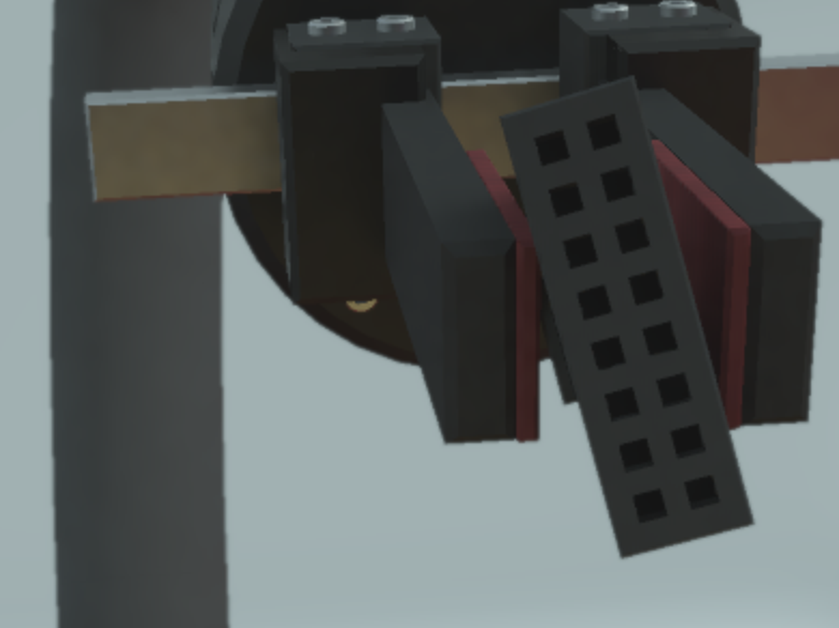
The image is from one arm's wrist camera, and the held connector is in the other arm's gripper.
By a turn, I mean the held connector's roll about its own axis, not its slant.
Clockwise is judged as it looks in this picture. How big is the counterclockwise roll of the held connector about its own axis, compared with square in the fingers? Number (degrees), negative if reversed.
13
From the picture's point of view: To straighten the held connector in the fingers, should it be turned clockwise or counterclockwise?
clockwise
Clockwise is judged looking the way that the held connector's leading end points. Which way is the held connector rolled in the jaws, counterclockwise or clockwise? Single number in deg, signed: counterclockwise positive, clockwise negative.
-13
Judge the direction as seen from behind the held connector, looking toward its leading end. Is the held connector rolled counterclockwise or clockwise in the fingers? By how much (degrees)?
13 deg clockwise
